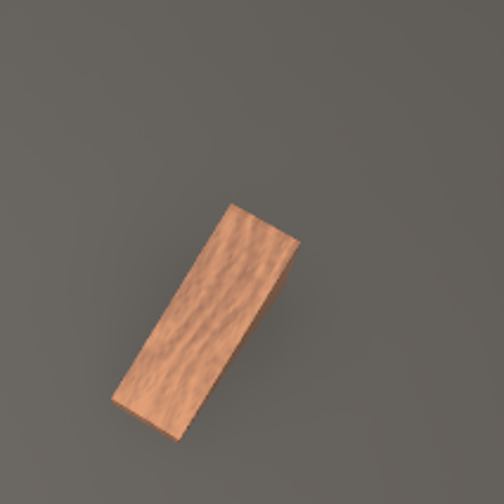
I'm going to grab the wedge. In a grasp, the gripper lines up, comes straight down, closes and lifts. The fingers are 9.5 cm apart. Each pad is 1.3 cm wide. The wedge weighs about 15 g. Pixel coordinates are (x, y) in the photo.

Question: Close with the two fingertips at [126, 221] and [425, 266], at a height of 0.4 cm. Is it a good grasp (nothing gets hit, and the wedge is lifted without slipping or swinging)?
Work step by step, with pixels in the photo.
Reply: Way in: clear.
The fingers overlap it by 2.4 cm from their tips.
They only catch its edge, so the first finger pushes it aside.
Answer: No.
